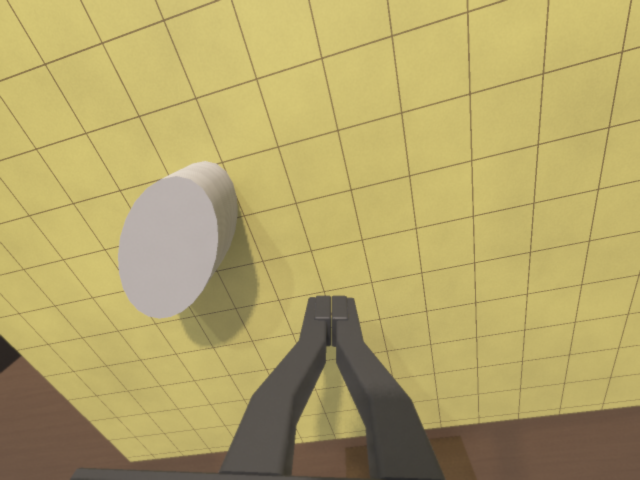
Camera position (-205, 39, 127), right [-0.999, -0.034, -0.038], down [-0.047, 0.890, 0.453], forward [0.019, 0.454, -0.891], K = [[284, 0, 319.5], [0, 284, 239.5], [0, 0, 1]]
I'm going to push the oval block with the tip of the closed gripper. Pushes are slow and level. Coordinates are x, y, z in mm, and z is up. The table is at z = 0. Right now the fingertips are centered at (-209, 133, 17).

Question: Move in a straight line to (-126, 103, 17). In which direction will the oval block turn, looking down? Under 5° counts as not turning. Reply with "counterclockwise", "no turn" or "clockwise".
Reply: clockwise
